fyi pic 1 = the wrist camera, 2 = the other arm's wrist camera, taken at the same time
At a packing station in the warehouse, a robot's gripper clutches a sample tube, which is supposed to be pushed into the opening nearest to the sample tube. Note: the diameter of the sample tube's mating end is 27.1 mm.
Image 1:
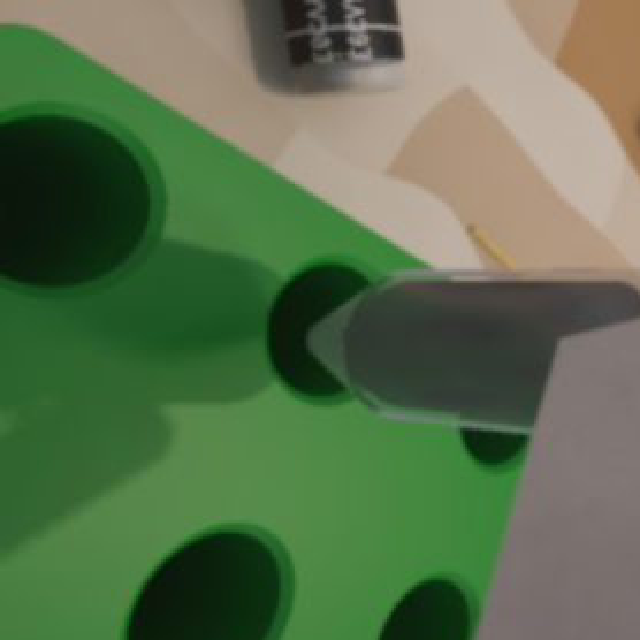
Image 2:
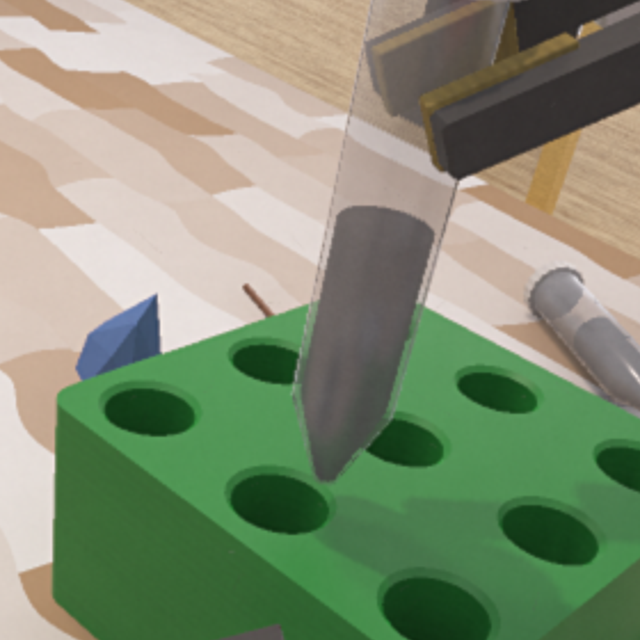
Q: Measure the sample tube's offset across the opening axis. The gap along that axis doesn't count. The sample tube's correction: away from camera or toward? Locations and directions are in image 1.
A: Away from the camera.

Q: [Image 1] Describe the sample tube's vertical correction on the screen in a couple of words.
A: Move it up
